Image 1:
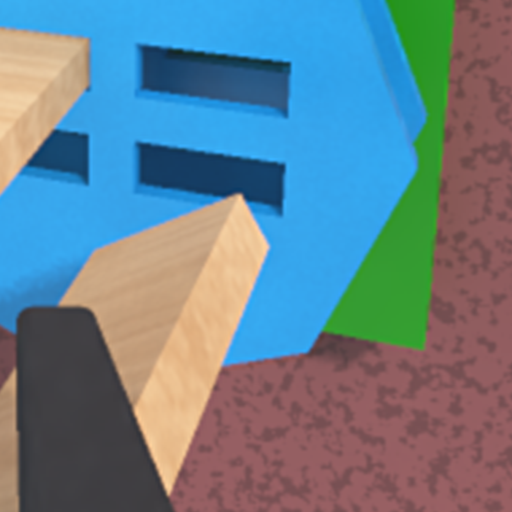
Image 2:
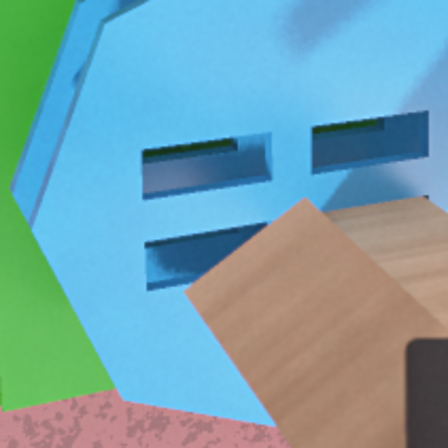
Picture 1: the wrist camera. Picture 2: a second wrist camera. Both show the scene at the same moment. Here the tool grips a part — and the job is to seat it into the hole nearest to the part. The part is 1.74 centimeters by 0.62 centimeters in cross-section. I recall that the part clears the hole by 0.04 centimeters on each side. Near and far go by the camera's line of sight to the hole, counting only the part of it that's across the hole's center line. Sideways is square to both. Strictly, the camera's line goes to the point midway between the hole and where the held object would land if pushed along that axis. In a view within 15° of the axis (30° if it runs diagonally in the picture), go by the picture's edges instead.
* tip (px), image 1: [180, 247]
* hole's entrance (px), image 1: [207, 178]
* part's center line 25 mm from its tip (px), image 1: [116, 365]
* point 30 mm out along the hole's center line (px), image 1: [146, 298]
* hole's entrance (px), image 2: [208, 165]
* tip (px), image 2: [257, 261]
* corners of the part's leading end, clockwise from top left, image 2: [182, 290], [304, 196], [329, 234], [210, 328]
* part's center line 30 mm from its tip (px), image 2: [367, 388]
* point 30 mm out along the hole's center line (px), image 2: [290, 243]
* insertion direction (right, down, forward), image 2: [-0.39, -0.16, 0.91]
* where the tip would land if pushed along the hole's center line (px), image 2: [193, 194]
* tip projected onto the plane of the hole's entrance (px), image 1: [226, 153]
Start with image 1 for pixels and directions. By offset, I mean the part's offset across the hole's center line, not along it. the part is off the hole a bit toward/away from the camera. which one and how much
toward, 4.2 mm
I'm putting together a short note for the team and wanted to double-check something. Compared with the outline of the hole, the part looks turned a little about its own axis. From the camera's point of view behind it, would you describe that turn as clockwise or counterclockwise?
Counterclockwise
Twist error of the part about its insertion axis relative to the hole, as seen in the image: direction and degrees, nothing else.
counterclockwise 31.2°
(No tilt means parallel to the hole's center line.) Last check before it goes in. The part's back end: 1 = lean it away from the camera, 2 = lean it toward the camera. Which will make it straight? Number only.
1
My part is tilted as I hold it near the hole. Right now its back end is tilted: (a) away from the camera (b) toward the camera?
b
